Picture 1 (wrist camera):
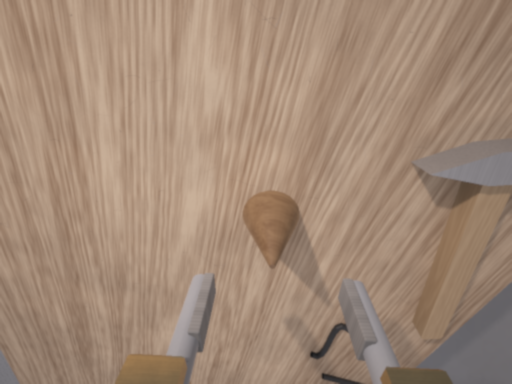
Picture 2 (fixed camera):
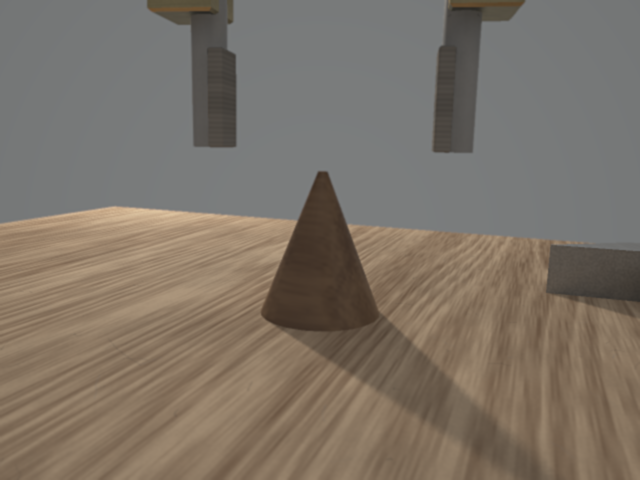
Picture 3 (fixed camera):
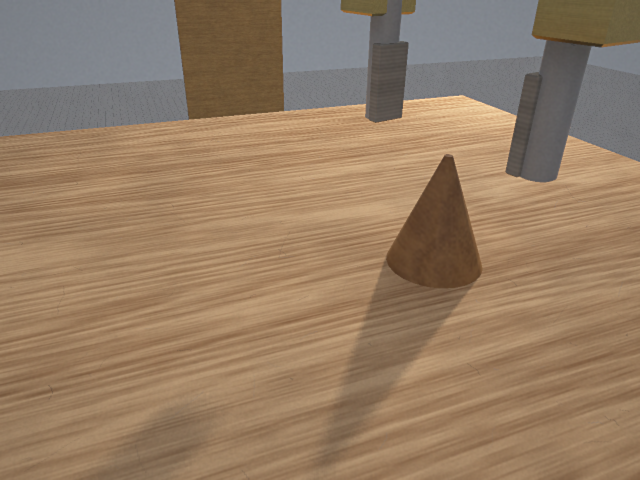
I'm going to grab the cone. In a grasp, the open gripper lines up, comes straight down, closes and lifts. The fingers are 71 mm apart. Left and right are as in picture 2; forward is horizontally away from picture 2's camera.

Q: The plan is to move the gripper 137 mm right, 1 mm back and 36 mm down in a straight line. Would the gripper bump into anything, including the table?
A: Yes.
